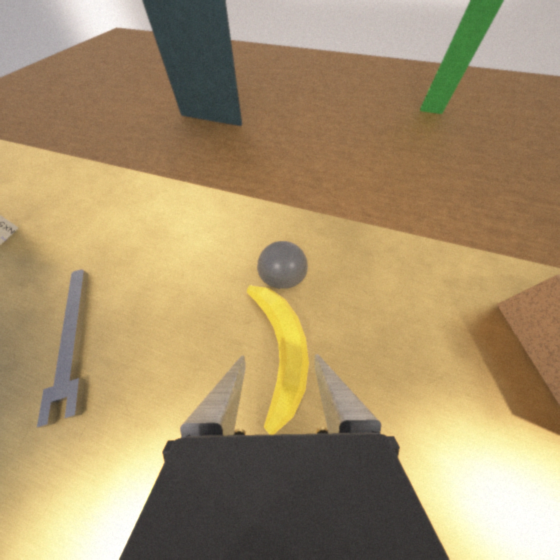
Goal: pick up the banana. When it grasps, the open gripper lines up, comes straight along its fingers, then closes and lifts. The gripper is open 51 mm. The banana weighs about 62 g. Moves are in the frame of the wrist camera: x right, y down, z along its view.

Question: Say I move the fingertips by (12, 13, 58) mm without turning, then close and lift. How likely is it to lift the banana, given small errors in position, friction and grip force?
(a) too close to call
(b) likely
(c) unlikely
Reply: b
